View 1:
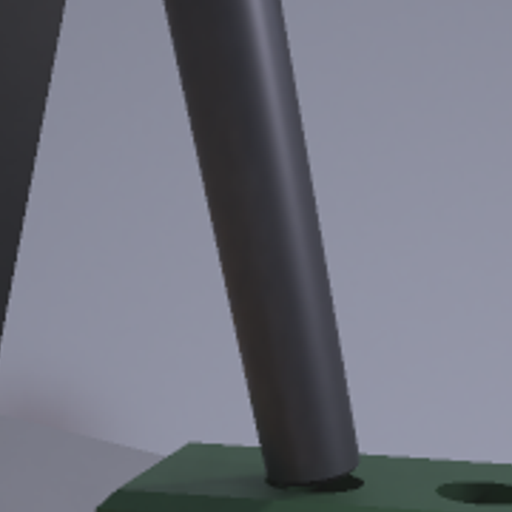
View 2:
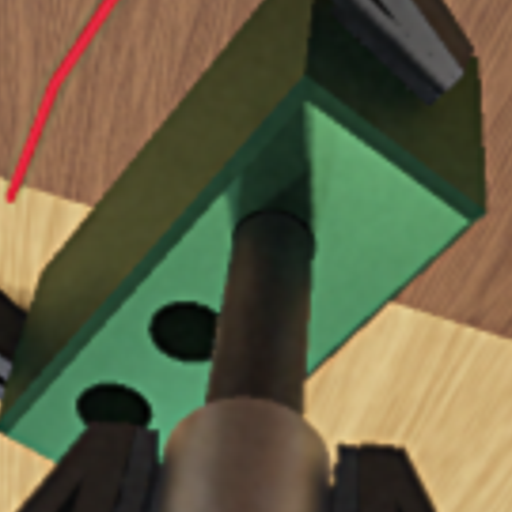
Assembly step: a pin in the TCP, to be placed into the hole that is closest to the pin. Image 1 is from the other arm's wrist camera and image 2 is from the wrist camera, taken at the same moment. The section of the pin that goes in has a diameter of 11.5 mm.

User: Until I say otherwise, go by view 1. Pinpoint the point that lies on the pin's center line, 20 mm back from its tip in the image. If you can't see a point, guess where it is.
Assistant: (281, 303)
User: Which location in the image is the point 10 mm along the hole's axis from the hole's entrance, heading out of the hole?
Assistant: (314, 398)
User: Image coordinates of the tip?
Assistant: (314, 473)
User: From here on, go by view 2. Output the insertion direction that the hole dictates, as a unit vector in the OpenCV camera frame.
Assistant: [0.03, -0.73, 0.68]
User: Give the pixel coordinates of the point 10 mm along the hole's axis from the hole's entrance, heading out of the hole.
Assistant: (268, 288)
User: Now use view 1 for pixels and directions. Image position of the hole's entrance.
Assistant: (315, 481)
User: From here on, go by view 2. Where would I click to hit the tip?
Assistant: (273, 248)
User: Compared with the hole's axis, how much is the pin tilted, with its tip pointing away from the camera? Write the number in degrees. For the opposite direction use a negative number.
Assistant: 11
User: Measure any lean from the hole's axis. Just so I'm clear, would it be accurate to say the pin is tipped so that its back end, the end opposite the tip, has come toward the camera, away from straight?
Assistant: Yes
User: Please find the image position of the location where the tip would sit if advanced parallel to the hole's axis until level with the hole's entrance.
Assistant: (273, 244)
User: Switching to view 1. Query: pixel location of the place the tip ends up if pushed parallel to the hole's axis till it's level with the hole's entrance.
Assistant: (314, 481)
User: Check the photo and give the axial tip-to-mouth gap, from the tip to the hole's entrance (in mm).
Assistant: 1.0
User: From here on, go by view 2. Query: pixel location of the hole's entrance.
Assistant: (273, 244)
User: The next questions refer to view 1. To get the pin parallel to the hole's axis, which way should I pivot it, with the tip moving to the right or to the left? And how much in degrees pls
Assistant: 10° left
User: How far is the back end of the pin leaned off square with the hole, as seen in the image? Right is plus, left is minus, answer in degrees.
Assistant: -10°
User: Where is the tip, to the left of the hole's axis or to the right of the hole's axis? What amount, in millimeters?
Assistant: 0.0 mm
